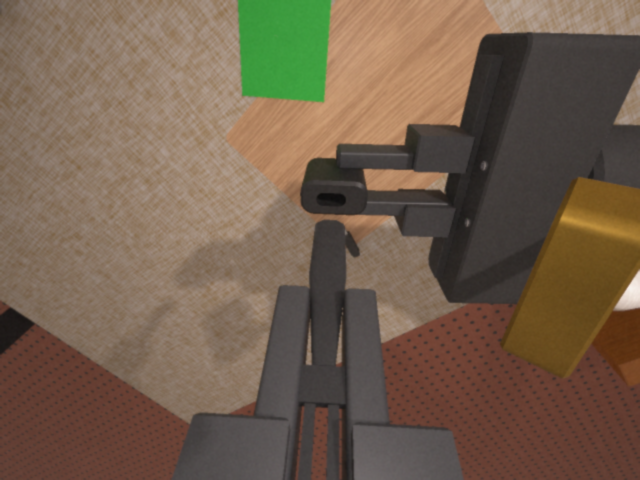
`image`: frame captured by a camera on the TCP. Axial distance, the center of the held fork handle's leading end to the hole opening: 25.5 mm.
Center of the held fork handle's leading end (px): x=330, y=222
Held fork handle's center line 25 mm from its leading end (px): x=328, y=252
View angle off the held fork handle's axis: 28.4°
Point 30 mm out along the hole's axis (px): x=329, y=227
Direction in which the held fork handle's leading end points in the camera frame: [0.05, -0.52, 0.85]
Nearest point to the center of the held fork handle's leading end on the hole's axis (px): x=330, y=222
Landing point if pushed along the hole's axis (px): x=331, y=199
